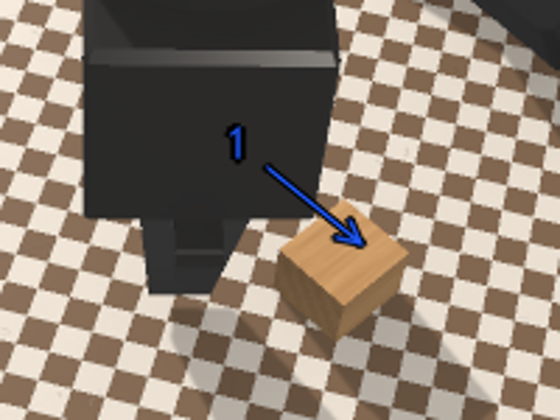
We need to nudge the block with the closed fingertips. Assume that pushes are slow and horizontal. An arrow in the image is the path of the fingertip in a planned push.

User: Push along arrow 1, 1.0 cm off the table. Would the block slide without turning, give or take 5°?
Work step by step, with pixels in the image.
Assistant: The push goes from [267, 167] to [360, 243].
In the image, it goes mostly right.
The center of mass is at [340, 270].
The push's line passes above the center of mass.
Pushing right, above the center of mass, turns it clockwise.
Answer: No.
